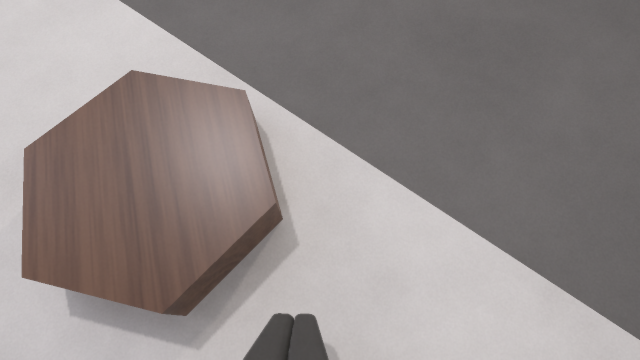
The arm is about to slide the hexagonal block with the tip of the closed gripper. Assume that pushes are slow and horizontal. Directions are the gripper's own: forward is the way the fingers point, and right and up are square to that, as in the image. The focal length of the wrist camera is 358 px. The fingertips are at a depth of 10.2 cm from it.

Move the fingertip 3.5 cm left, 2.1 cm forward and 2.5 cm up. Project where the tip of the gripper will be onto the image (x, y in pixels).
(189, 216)

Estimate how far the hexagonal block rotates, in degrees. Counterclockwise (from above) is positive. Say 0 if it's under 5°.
0
